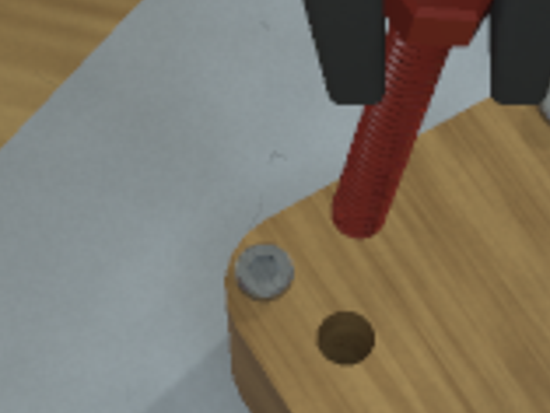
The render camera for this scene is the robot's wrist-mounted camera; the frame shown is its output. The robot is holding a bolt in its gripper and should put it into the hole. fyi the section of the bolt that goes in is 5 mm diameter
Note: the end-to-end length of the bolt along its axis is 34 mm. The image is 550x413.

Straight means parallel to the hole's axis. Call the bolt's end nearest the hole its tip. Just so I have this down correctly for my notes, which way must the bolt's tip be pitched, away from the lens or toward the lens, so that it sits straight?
Away
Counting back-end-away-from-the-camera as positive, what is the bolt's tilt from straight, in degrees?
6.7 degrees
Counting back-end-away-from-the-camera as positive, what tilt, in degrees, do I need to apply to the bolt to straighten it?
-6.7 degrees
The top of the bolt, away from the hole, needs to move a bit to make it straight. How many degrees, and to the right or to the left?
7.2° to the left
